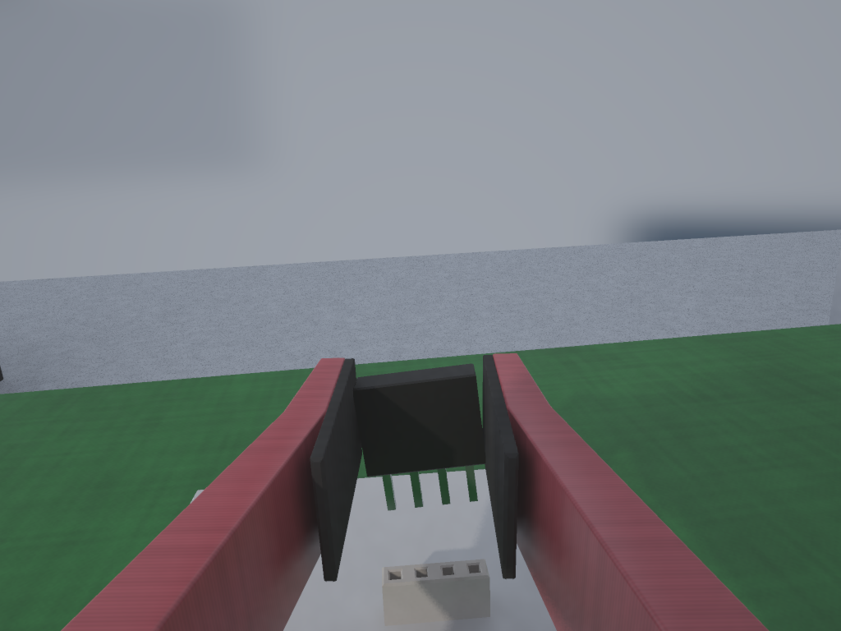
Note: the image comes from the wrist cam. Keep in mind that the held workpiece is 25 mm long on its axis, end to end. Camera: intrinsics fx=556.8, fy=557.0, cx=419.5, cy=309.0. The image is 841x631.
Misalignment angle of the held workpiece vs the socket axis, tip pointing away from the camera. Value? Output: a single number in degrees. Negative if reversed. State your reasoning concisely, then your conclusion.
If it were straight, the held workpiece would be seen about 55° from end-on
It's seen about 58° from end-on
Its top leans 58 - 55 = 3° further from the camera, so its tip points nearer to the camera
Answer: -3
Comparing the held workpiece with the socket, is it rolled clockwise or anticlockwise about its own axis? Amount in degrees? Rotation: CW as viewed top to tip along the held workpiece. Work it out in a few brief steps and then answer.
Across its tip, its midline runs from (388, 508) to (477, 498)
Matched to the socket, that would run from (388, 510) to (477, 496)
So it's rolled about 5° clockwise
Answer: Clockwise, 5°
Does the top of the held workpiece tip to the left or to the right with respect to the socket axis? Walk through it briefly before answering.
Tip at (432, 503)
20 mm back along its center line: (418, 403)
If it were straight, that would be at (428, 404)
The difference has a component of 10.7 px to the left
At about 5.65 px/mm, that's 10.7 / 5.65 = 1.9 mm
Its top leans asin(1.9 / 20) = 5° that way, so its tip points to the right
Answer: Left
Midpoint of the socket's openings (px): (434, 571)
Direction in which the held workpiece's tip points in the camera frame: [0.13, 0.96, 0.23]
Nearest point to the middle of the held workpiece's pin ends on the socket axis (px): (432, 504)
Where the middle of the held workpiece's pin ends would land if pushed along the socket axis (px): (435, 570)
